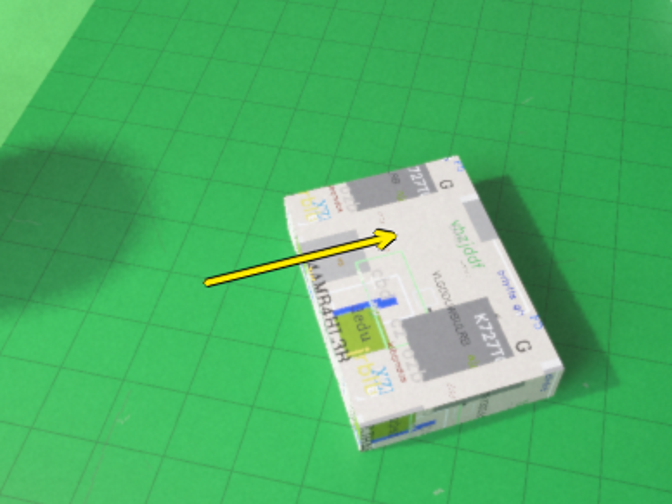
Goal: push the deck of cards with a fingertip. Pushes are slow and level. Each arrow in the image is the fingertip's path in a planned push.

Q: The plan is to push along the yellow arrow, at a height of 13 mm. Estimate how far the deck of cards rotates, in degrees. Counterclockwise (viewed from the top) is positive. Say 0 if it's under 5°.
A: -31
